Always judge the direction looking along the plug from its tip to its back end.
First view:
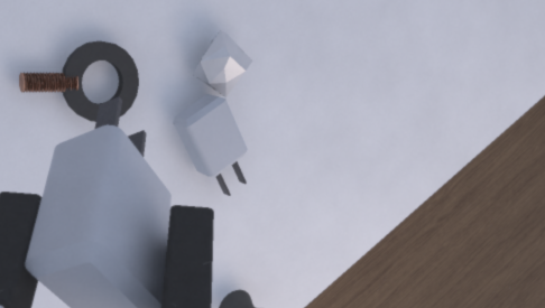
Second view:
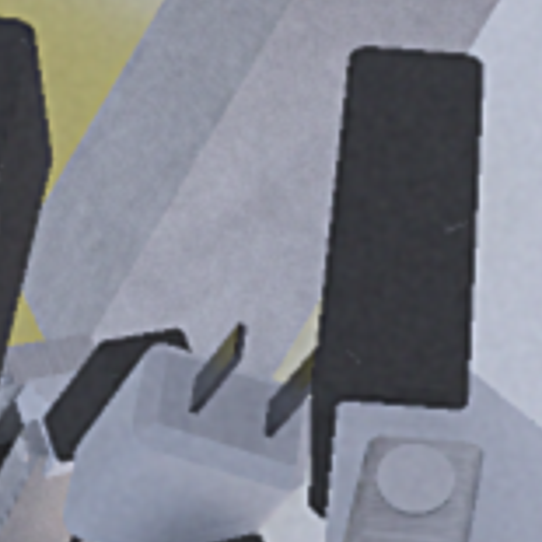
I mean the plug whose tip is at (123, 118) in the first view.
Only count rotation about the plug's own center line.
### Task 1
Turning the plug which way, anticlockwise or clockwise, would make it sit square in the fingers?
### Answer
Anticlockwise
